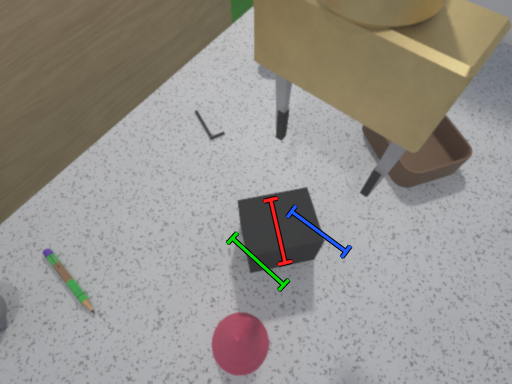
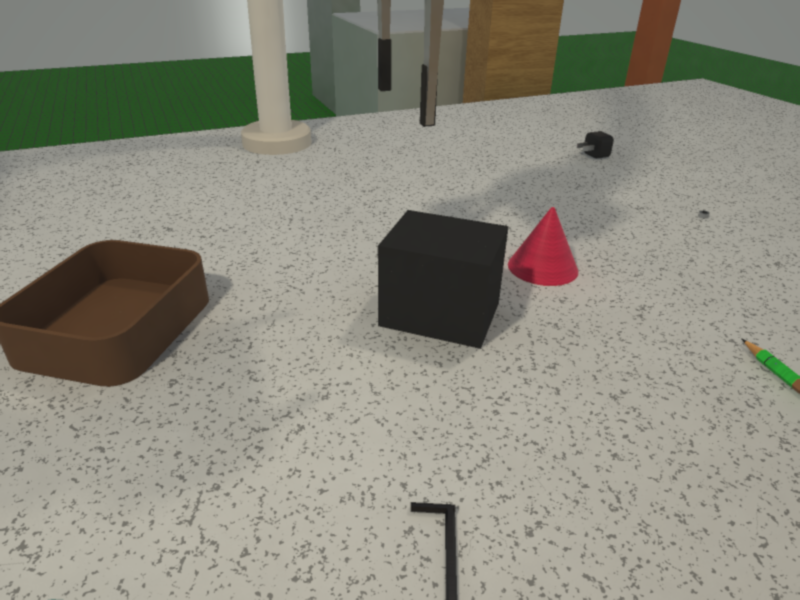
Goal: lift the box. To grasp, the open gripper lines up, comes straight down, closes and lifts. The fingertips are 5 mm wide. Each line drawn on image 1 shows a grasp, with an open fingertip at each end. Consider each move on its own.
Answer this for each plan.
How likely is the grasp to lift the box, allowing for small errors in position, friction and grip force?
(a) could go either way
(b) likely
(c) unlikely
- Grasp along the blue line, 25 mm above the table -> c
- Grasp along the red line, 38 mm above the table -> b
